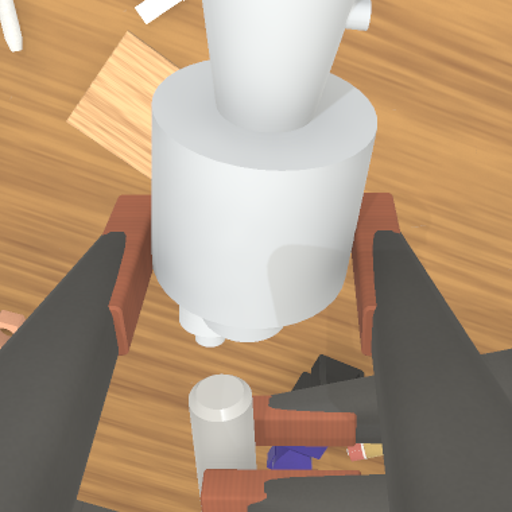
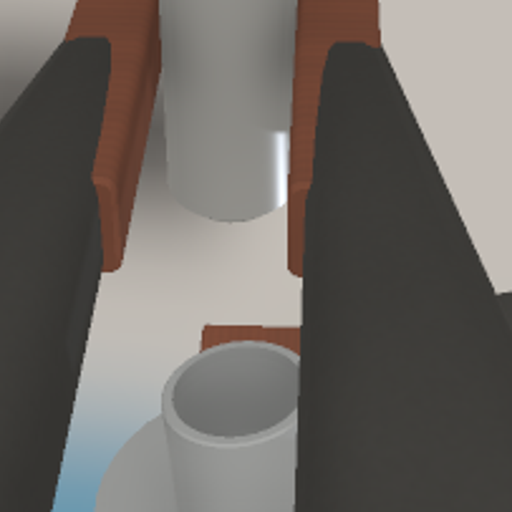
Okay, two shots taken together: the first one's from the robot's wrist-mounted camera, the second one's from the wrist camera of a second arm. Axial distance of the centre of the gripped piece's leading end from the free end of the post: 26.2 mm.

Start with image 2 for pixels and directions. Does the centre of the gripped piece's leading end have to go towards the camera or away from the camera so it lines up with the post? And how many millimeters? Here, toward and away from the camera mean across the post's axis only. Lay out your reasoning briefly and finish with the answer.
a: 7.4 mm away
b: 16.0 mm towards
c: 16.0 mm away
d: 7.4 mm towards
Image 2: leading end at (238, 389), post at (233, 190)
Image 1: leading end at (244, 310), post at (219, 391)
Let g be the gap along the axis, d the offset away from image 2's camera, and s the offset to the right in image 2
s ≈ 0.1 mm
In image 2 it looks 25.0 mm out along the axis: 0.77 g - 0.63 d = 25.0
In image 1 it looks 7.2 mm across the axis (right is positive): -0.97 d - 0.25 s = 7.2
Solving: g = 26.4 mm, d = -7.4 mm
=> a

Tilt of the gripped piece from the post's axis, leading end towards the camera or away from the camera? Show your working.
Leading end at (238, 389)
10 mm back along its center line: (246, 452)
If it were straight, that would be at (239, 444)
The difference has a component of 8.6 px towards the camera
At about 6.23 px/mm, that's 8.6 / 6.23 = 1.4 mm
Its back end leans asin(1.4 / 10) = 8° that way, so its leading end points away from the camera
=> away

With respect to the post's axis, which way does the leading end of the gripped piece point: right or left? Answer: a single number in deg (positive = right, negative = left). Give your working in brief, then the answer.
Leading end at (238, 389)
10 mm back along its center line: (246, 452)
If it were straight, that would be at (239, 444)
The difference has a component of 6.9 px right
At about 7.65 px/mm, that's 6.9 / 7.65 = 0.9 mm
Its back end leans asin(0.9 / 10) = 5° that way, so its leading end points left
=> -5

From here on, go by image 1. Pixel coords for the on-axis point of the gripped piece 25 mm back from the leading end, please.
(253, 224)

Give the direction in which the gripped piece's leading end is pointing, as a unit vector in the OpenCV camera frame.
[-0.09, 0.80, 0.59]

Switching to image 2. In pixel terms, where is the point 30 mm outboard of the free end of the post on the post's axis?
(237, 367)

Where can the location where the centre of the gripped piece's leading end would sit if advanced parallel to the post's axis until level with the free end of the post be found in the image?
(234, 231)

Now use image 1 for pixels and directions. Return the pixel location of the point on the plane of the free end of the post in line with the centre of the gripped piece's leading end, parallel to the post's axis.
(249, 393)
